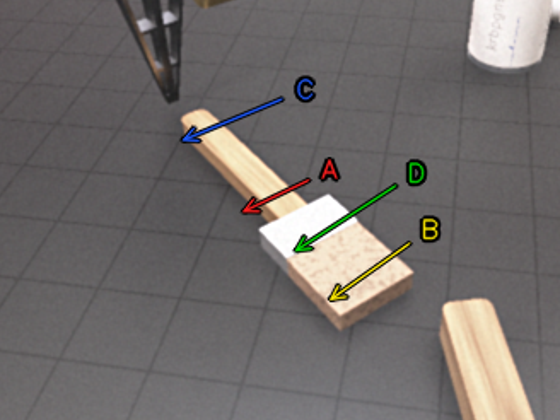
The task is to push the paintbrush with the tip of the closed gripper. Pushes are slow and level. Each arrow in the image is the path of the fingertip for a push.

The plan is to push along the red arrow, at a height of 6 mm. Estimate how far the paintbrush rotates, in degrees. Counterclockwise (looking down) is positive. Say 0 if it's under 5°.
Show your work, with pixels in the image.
The push goes from [308, 180] to [244, 211].
In the image, it goes mostly left.
The center of mass is at [290, 216].
The push's line passes above the center of mass.
Pushing left, above the center of mass, turns it counterclockwise.
Answer: 22
